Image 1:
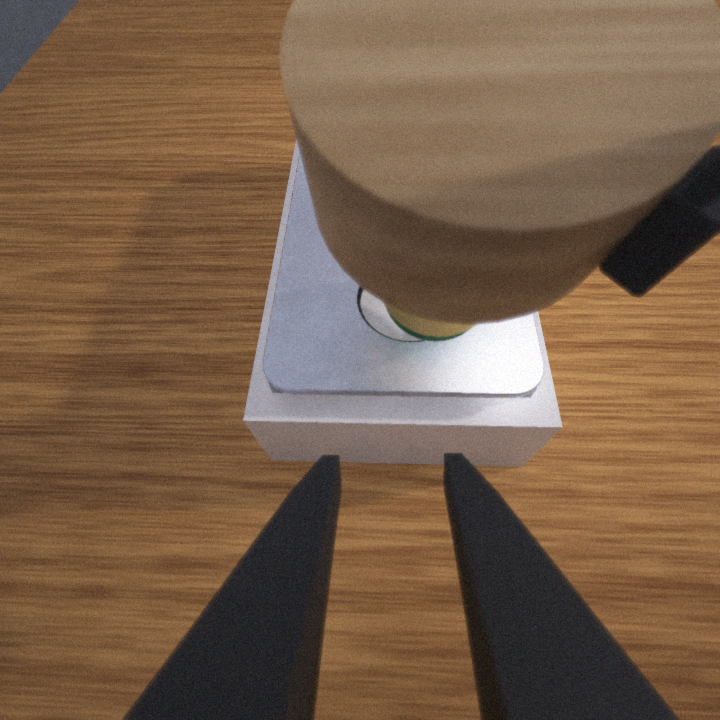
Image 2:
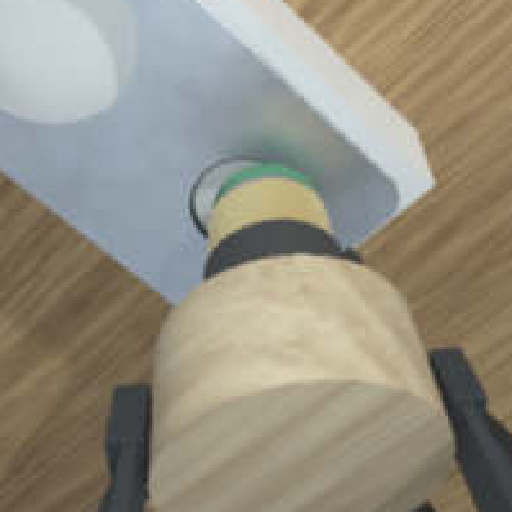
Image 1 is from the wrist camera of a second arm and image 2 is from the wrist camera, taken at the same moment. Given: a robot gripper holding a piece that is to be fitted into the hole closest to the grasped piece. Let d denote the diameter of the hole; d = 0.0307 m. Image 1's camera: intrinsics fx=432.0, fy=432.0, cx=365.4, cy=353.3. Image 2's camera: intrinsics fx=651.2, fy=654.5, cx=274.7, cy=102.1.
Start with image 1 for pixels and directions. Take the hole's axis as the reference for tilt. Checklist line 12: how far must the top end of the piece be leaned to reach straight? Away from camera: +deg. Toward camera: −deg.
13°
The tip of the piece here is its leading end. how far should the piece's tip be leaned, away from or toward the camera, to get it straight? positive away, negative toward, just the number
-13°
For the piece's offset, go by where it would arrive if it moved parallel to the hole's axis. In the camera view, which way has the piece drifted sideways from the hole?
To the right
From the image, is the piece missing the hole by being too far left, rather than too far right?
No
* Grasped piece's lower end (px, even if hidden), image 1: [433, 295]
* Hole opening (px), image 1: [409, 297]
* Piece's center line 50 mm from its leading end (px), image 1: [462, 182]
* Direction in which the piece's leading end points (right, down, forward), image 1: [0.04, 0.30, 0.95]
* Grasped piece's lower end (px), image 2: [264, 203]
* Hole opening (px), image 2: [244, 208]
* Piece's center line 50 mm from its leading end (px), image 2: [286, 351]
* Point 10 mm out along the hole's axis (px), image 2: [241, 227]
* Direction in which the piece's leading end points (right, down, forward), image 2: [-0.11, -0.53, 0.84]
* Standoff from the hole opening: 3.4 mm
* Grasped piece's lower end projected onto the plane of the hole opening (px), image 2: [265, 197]
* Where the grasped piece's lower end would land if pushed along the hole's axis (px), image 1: [432, 302]
